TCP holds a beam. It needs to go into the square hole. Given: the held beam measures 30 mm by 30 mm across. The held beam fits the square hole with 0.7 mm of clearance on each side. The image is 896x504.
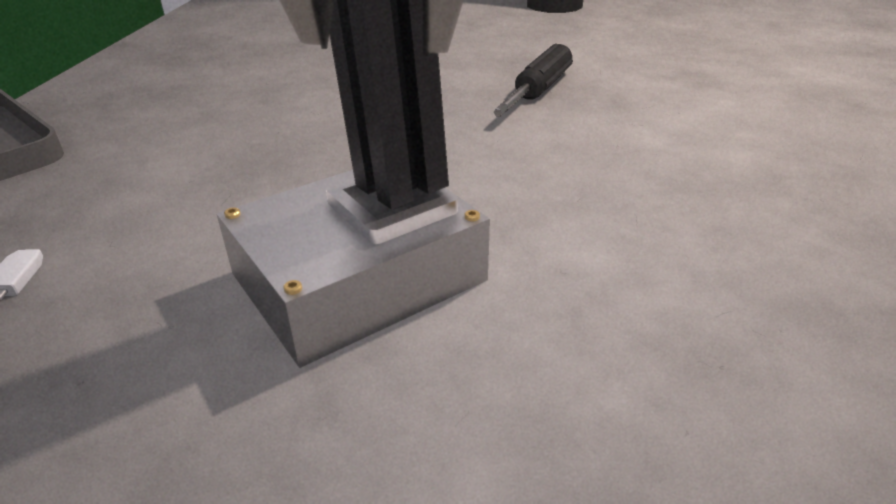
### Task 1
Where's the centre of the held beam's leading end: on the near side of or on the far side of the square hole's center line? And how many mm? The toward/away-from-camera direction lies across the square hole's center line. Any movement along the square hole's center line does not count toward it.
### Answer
2.8 mm to the far side
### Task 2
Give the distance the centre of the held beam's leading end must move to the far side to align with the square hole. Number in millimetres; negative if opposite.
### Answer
-2.8
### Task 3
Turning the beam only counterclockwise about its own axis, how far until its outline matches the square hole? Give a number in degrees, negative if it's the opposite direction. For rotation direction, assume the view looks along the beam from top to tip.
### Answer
-2
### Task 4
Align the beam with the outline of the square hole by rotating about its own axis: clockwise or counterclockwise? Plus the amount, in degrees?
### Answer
2 degrees clockwise
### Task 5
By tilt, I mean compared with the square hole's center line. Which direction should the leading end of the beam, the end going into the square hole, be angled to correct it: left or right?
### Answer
left
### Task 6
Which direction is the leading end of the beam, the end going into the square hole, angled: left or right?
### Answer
right
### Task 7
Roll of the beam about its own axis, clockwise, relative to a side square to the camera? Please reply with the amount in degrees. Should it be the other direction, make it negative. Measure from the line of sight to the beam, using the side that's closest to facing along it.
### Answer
-30
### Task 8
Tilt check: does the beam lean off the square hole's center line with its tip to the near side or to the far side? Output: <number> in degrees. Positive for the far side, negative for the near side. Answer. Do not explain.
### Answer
-3
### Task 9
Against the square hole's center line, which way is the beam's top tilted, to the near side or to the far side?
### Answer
far side
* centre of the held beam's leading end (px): [401, 186]
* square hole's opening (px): [391, 193]
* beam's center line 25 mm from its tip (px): [395, 132]
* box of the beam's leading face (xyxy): [355, 165, 449, 209]
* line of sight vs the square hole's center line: 60 degrees
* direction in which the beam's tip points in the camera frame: [0.07, 0.84, 0.55]
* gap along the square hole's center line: 1.6 mm
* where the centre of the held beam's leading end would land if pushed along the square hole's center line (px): [402, 189]
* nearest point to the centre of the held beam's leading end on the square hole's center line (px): [390, 189]
